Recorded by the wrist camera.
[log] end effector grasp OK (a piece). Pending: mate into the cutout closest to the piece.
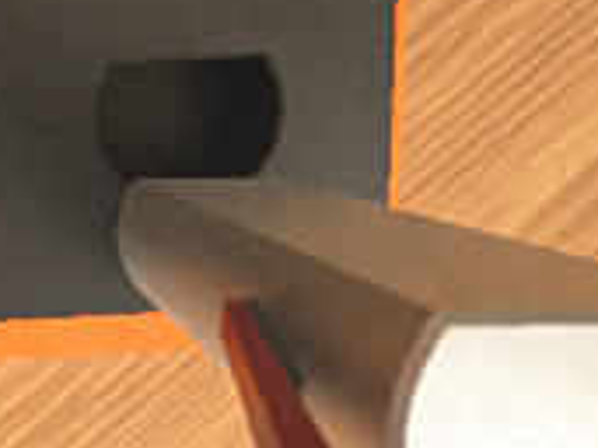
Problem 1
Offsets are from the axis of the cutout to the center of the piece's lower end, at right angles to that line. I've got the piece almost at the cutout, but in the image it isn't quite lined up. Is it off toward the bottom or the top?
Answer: bottom
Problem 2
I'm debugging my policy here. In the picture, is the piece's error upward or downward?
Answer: Downward
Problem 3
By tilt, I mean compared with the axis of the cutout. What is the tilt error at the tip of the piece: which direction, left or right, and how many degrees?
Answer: Left, 4°
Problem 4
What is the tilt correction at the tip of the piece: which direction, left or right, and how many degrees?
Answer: Right, 4°
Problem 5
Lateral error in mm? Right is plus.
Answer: 3.1 mm
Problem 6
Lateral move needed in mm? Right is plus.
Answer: -3.1 mm
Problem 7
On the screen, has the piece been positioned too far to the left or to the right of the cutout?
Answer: It has been positioned too far to the right.
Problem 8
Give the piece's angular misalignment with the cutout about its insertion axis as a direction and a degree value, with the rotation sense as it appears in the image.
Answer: clockwise 3 deg
